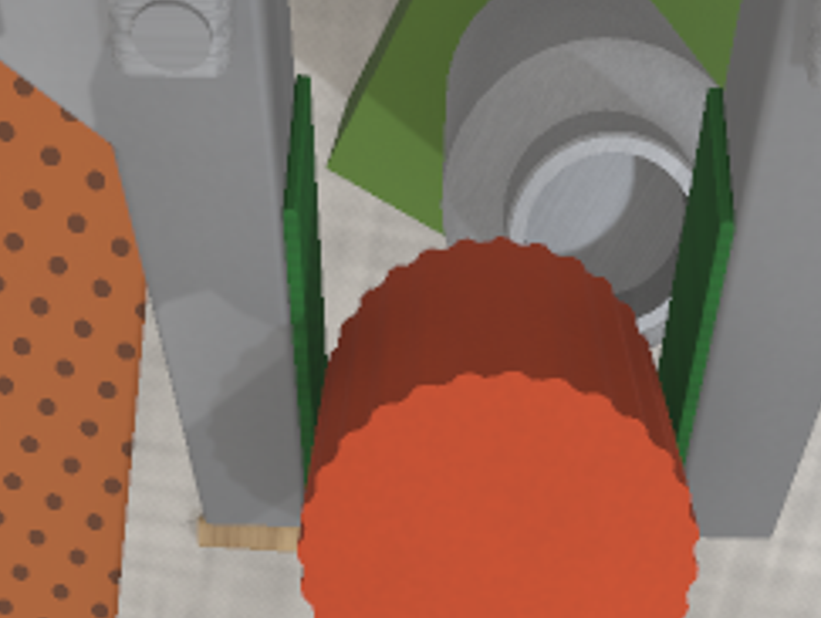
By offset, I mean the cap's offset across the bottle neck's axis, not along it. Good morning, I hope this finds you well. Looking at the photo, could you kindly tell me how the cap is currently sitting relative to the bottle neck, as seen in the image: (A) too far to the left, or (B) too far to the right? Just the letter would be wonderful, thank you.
A

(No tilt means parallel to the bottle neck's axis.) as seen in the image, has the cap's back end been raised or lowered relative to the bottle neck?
it's been lowered.

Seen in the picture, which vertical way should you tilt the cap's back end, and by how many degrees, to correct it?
Up, 3°
